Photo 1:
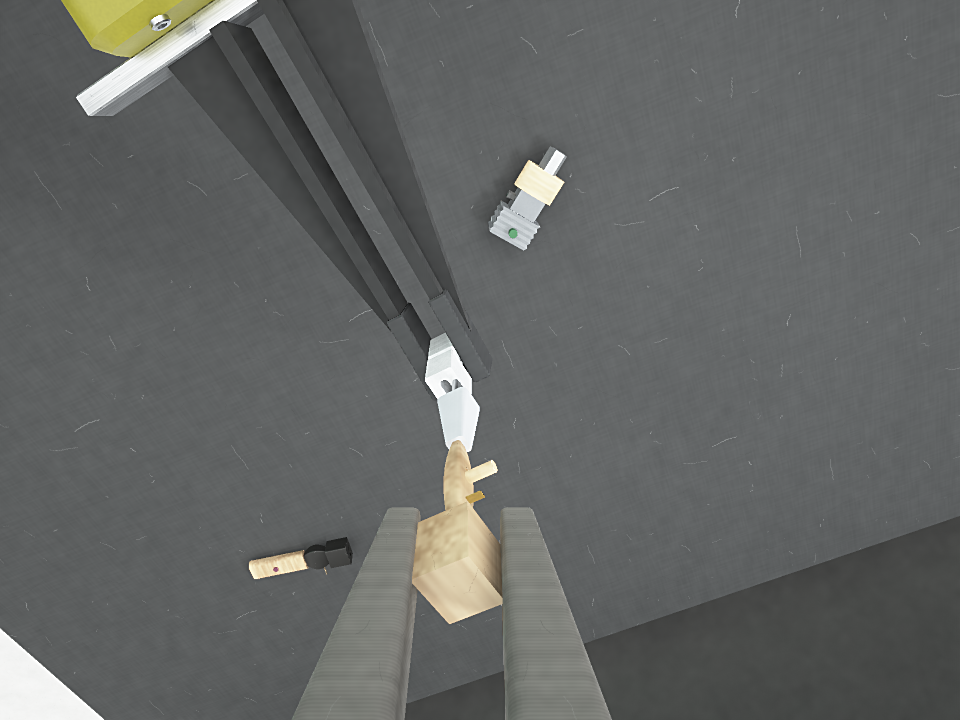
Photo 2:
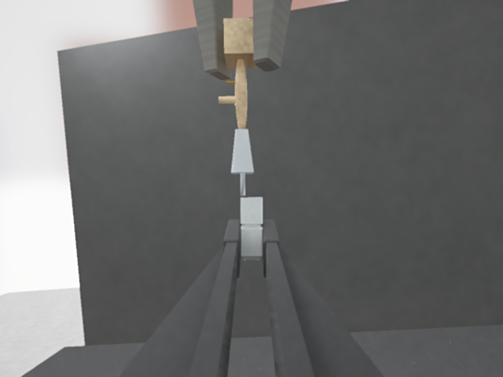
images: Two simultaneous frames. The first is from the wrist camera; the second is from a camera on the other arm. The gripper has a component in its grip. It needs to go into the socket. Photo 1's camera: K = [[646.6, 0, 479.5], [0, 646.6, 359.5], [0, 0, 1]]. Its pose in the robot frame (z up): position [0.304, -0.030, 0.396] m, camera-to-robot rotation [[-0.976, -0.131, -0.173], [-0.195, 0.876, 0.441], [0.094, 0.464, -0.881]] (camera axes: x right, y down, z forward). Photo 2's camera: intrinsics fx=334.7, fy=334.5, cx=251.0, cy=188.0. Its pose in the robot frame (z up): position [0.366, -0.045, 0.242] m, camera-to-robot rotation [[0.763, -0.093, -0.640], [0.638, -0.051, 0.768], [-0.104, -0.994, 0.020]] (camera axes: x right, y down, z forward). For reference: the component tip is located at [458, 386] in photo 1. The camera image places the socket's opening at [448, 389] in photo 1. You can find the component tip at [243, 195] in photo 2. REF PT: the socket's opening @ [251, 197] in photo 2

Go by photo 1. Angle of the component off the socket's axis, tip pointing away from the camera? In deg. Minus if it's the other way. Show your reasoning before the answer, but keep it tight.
If it were straight, the component would be seen about 33° from end-on
It's seen about 33° from end-on
Its tail end leans 33 - 33 = 0°
=> 0
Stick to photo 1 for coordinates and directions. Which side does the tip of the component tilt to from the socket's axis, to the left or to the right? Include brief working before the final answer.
Tip at [458, 386]
50 mm back along its center line: [458, 518]
If it were straight, that would be at [451, 516]
The difference has a component of 6.9 px to the right
At about 4.83 px/mm, that's 6.9 / 4.83 = 1.4 mm
Its tail end leans asin(1.4 / 50) = 2° that way, so its tip points to the left
=> Left
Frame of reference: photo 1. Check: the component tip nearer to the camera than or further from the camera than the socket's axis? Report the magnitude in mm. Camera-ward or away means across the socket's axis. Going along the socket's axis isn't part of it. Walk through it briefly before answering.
Photo 1: tip at [458, 386], socket at [448, 389]
Photo 2: tip at [243, 195], socket at [251, 197]
Let g be the gap along the axis, d the offset away from photo 1's camera, and s the offset to the right in photo 1
s ≈ 2.8 mm
In photo 1 it looks -1.1 mm out along the axis: 0.55 g + 0.84 d - 0.01 s = -1.1
In photo 2 it looks 0.9 mm out along the axis: 1.0 g + 0.01 d + 0.01 s = 0.9
Solving: g = 0.9 mm, d = -1.9 mm
=> 1.9 mm nearer
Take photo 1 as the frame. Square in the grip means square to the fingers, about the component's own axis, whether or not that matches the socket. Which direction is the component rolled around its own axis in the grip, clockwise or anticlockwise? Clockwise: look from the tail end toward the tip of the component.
Anticlockwise
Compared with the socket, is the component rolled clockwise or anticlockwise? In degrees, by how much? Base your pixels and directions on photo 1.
0°
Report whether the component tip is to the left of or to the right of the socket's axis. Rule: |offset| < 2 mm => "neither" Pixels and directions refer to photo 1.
Right
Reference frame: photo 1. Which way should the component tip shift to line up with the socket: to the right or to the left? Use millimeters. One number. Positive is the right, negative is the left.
-2.8
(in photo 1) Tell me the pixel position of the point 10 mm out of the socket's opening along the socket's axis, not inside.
[446, 409]
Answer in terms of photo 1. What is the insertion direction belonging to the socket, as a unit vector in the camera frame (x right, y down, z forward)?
[0.00, -0.51, 0.86]
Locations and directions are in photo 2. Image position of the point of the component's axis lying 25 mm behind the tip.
[241, 133]
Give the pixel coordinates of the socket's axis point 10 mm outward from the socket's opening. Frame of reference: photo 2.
[251, 172]
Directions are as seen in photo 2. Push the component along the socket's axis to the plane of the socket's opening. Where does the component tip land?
[243, 197]
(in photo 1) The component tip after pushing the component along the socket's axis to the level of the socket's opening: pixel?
[458, 384]
